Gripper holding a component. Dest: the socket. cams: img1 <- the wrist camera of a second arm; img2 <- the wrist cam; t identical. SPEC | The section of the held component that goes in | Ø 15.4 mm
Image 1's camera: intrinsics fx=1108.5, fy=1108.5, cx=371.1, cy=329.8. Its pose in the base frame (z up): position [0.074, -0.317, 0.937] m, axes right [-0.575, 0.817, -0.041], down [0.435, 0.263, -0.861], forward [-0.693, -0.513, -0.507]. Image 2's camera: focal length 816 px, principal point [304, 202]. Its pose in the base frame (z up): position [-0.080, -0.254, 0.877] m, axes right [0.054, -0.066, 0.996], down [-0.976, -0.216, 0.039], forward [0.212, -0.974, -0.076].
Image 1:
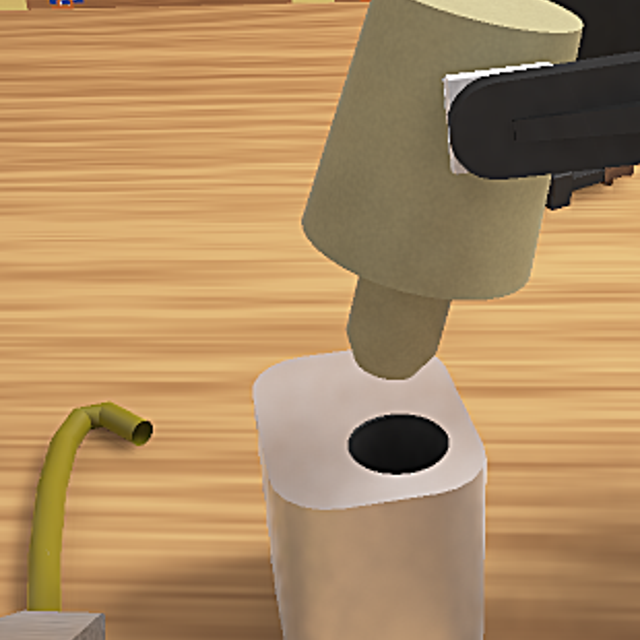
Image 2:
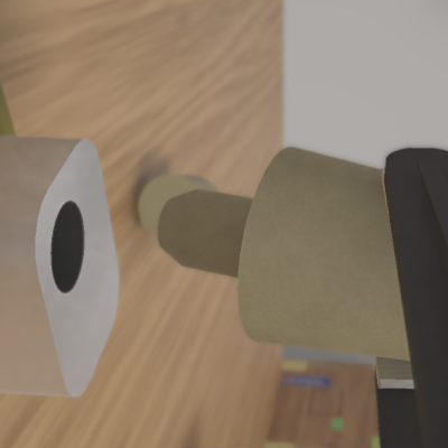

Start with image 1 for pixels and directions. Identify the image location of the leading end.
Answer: [385, 362]
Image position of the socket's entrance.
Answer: [398, 442]
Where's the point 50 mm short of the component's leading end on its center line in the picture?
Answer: [462, 70]
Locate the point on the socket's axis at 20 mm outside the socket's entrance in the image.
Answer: [394, 347]
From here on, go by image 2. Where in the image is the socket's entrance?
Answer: [68, 246]
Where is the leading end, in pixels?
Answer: [170, 223]
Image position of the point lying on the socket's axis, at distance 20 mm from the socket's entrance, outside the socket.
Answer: [169, 251]
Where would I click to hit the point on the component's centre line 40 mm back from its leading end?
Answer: [370, 261]
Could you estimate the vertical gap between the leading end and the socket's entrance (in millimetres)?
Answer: 20.2 mm
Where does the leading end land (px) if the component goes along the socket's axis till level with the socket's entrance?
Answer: [68, 219]
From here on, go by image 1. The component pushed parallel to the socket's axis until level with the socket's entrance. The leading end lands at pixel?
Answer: [389, 460]
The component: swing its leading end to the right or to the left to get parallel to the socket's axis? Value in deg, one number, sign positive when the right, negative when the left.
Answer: 15
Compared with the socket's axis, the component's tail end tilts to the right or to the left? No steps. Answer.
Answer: Right
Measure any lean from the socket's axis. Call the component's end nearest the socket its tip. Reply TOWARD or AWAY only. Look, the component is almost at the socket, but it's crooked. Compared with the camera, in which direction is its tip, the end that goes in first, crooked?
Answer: TOWARD
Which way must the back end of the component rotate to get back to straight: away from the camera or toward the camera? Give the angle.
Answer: Toward the camera, 2°
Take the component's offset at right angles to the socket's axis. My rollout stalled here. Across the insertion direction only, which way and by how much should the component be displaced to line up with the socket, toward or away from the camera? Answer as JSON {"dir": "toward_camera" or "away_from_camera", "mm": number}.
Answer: {"dir": "away_from_camera", "mm": 5.1}
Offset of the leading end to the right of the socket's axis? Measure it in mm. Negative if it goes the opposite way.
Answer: -1.7
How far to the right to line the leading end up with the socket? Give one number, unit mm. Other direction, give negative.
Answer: 1.7
